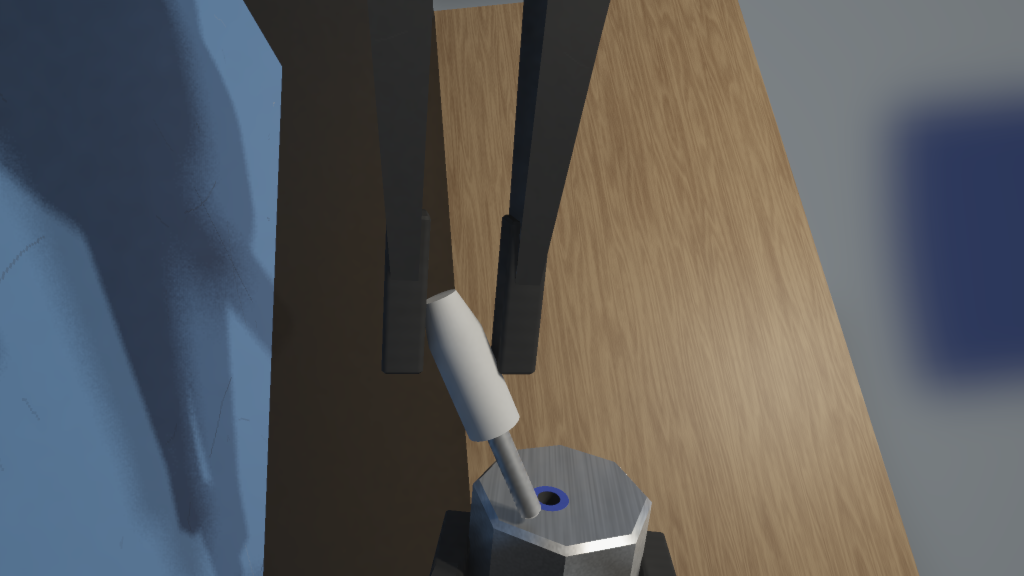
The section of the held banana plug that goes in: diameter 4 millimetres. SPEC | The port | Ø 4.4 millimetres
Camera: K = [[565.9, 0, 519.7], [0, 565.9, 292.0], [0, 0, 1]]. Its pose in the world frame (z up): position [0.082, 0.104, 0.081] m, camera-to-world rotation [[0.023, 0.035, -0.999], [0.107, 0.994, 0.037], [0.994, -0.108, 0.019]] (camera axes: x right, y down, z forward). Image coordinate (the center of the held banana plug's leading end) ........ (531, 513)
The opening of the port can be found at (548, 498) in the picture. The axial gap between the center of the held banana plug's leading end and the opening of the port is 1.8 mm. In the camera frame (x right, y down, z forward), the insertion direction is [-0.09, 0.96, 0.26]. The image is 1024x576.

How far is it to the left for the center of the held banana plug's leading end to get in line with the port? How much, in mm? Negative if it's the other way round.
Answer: -2.7
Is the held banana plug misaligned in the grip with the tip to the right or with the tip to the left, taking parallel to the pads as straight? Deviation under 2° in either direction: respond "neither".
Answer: right
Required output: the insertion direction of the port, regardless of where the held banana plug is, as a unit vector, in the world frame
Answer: [-0.23, 0.96, -0.19]
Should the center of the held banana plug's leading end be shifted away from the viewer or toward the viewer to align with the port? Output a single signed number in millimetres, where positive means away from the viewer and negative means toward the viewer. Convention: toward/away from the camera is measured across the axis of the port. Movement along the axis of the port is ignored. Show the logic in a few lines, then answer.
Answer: Tip at (531, 513), port at (548, 498)
Gap along the axis ≈ 1.8 mm
Pushed straight in, it lands at (530, 522)
Its miss has a component of 26.6 px toward the viewer
Scale that way ≈ 3.38 px/mm
Offset = 26.6 / 3.38 = 7.9 mm
Answer: 7.9
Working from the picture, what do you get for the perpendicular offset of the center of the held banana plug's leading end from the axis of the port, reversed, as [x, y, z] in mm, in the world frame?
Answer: [-7.3, -1.0, 3.8]
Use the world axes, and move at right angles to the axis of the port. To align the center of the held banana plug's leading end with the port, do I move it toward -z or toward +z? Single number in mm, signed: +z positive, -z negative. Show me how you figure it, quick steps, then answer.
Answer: Move to the right ≈ 2.7 mm, along [0.11, 0.22, 0.97]
Move away from the viewer ≈ 7.9 mm, along [-0.97, -0.20, 0.15]
z: 2.7 × 0.97 + 7.9 × 0.15 = 3.8 mm
Answer: 3.8
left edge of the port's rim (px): (537, 496)
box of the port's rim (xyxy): [537, 491, 560, 505]
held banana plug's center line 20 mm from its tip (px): (489, 415)
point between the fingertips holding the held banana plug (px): (458, 364)
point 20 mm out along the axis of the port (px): (560, 402)
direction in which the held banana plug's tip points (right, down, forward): [0.36, 0.91, 0.20]
